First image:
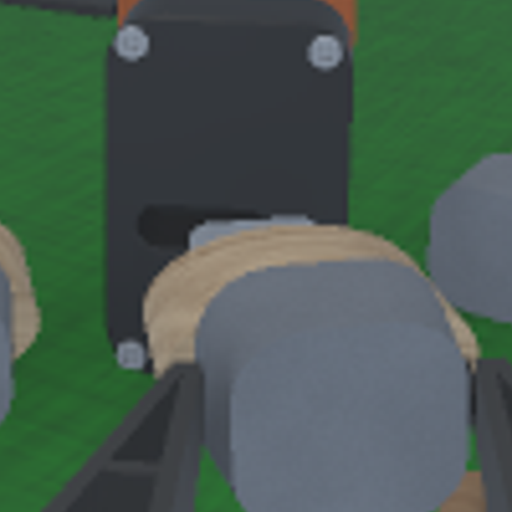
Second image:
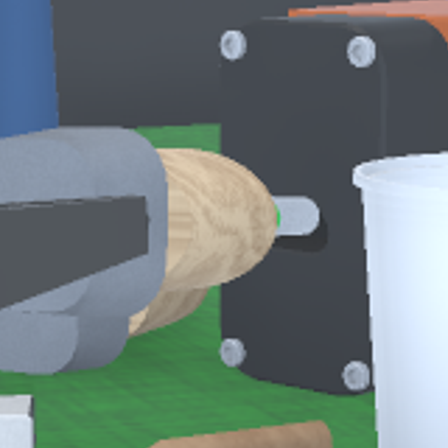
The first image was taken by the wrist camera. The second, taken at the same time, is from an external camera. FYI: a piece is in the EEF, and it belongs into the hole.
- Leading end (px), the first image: (253, 238)
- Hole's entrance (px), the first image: (201, 231)
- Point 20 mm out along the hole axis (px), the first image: (192, 274)
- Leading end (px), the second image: (271, 214)
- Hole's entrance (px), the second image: (281, 228)
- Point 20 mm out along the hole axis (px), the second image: (214, 239)
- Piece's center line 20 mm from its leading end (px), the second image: (217, 217)
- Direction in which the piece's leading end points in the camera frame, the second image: [0.62, -0.10, 0.78]
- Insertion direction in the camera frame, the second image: [0.76, -0.17, 0.62]
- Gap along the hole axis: 14 mm
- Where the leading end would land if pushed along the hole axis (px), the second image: (318, 207)
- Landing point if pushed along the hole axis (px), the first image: (257, 208)
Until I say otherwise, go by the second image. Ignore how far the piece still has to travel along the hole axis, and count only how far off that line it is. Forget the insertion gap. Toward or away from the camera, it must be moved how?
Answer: Away from the camera
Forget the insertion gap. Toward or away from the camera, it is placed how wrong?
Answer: Too much toward the camera
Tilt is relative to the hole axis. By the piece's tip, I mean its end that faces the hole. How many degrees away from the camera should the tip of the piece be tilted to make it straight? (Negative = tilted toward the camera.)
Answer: -12.4°
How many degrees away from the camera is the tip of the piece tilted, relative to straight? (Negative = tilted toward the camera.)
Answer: 12.4°
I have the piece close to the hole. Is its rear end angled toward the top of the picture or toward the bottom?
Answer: Top
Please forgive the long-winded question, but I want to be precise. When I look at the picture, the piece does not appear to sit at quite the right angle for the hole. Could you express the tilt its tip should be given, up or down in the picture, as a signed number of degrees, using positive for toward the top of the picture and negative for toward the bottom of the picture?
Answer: +3.3°
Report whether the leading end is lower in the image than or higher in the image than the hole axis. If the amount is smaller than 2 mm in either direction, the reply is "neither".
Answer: Higher
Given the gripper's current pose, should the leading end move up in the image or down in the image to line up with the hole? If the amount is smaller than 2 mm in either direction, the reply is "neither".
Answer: Down
